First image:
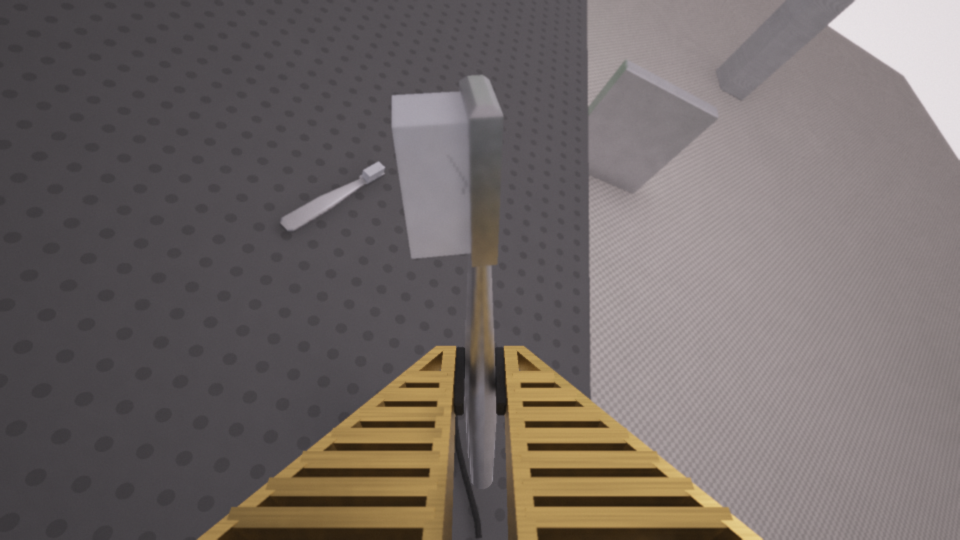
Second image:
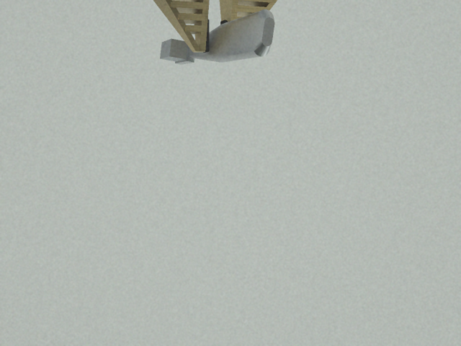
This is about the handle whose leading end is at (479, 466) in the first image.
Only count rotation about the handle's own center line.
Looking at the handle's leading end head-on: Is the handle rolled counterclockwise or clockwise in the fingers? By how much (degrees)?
Clockwise, 8 deg

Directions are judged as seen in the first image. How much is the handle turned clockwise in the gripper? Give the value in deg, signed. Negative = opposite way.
-8
